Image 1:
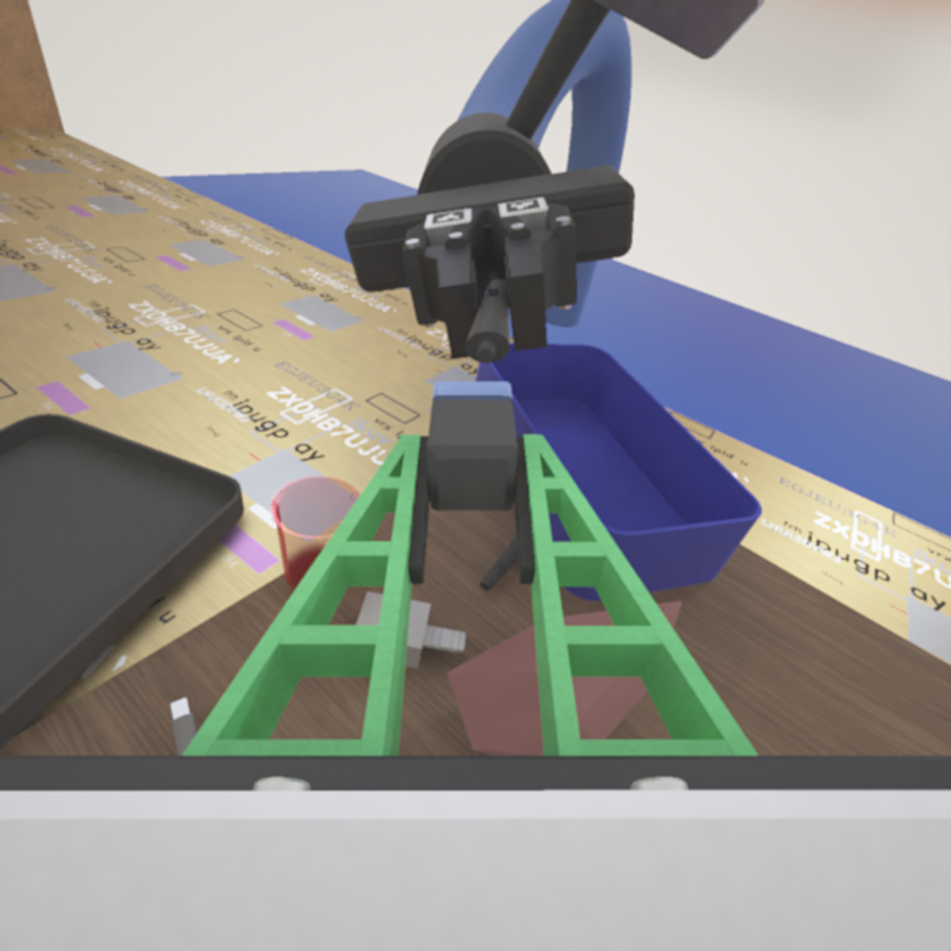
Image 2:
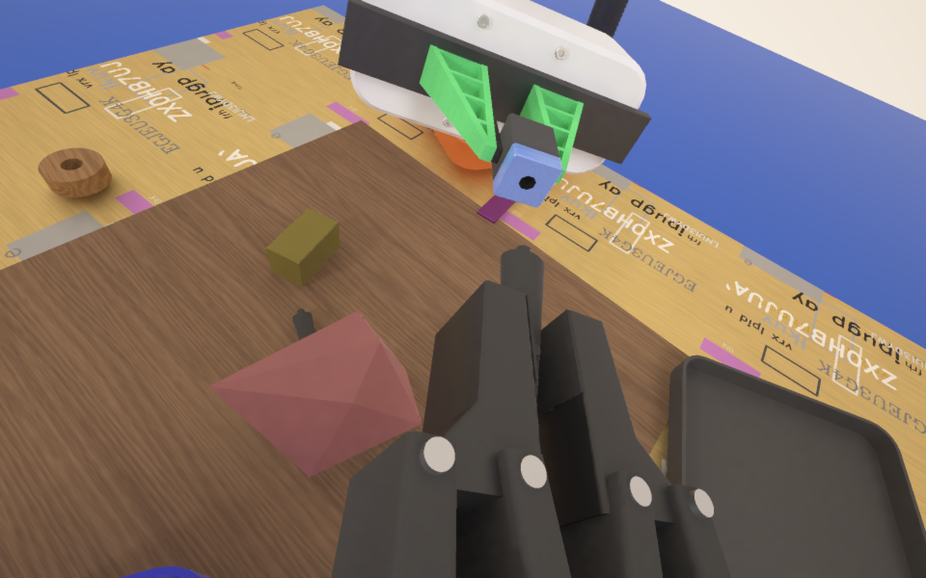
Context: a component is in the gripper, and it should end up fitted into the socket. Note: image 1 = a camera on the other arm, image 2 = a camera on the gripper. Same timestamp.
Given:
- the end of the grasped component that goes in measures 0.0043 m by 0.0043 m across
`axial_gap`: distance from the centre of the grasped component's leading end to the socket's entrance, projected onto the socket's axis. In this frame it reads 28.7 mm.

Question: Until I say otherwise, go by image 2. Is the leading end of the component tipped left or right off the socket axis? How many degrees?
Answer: right, 5°

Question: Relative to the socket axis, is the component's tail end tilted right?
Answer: no

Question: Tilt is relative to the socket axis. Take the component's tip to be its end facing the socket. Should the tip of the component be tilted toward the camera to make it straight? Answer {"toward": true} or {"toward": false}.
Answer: {"toward": true}

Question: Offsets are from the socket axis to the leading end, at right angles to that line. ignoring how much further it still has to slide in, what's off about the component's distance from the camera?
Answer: it's too close

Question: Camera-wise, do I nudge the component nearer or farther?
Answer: farther
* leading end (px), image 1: [485, 355]
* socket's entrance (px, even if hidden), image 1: [472, 413]
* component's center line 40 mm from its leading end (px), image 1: [496, 297]
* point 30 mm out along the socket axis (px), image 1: [472, 349]
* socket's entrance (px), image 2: [527, 182]
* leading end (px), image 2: [522, 250]
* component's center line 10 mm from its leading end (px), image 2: [522, 278]
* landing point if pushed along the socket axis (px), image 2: [515, 182]
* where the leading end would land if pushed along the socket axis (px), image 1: [488, 417]

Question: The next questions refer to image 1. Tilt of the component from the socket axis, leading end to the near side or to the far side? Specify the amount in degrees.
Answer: 0°
